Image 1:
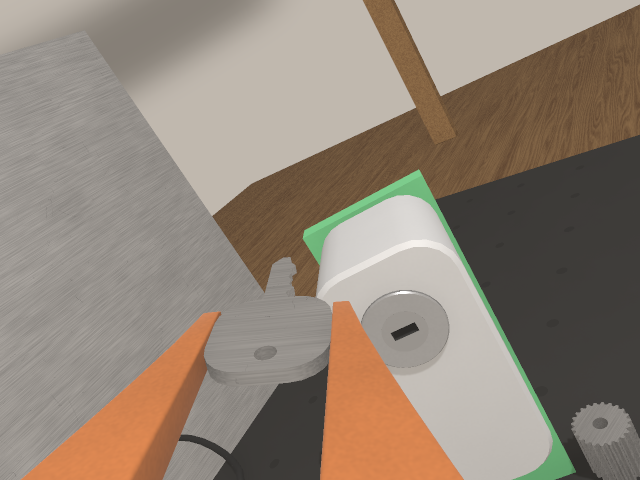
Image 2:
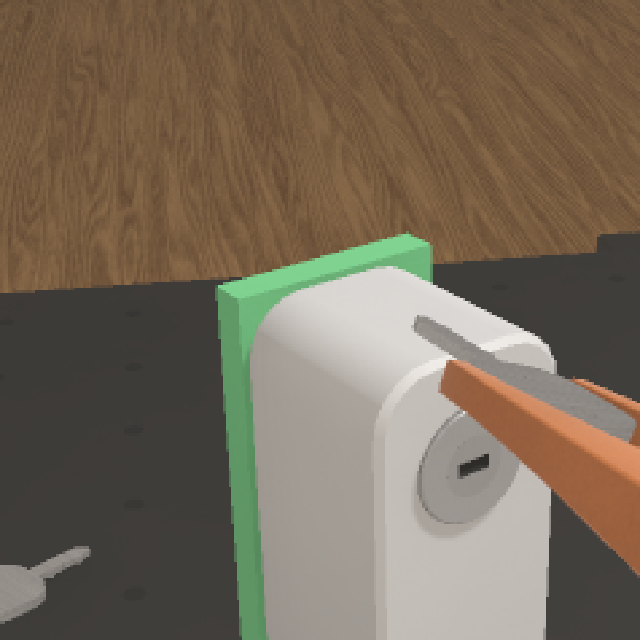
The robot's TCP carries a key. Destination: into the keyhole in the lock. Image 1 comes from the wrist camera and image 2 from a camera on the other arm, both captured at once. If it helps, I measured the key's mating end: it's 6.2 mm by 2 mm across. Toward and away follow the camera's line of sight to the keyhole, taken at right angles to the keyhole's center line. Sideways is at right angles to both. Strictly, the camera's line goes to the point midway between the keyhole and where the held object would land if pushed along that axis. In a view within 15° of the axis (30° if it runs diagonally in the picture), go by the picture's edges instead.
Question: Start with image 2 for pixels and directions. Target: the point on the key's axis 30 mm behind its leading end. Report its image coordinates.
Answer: (543, 398)

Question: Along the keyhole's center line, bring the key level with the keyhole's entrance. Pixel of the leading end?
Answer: (404, 313)

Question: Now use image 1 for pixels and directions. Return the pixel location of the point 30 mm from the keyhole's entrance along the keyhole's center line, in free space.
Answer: (419, 409)

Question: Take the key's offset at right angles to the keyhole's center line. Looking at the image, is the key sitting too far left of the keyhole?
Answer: Yes

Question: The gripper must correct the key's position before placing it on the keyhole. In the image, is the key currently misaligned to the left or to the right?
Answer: To the left

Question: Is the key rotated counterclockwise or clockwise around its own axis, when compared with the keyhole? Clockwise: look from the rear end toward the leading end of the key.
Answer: Clockwise

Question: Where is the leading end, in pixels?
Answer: (287, 261)

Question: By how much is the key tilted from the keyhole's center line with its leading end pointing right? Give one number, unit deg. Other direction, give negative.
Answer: -1

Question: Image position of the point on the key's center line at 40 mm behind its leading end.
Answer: (265, 368)

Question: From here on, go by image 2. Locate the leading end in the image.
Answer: (419, 321)

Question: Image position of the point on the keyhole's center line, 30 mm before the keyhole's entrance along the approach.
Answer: (591, 538)

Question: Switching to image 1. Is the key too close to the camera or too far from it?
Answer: Too close

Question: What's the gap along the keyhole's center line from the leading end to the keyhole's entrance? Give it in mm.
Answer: 4.0 mm

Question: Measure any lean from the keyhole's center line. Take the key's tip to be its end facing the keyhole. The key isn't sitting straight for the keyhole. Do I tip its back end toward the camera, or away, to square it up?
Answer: Toward

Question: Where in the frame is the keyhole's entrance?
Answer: (404, 331)

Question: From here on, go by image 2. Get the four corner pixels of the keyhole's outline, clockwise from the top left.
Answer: (458, 464), (489, 452), (489, 466), (458, 478)

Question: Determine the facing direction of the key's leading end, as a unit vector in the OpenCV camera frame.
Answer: [-0.59, -0.42, 0.69]

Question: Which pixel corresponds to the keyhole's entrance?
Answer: (474, 465)

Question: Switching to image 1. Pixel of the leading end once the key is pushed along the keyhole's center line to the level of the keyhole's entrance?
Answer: (289, 254)

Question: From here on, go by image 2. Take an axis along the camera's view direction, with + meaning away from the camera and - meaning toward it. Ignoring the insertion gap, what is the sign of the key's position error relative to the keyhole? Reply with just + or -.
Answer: -
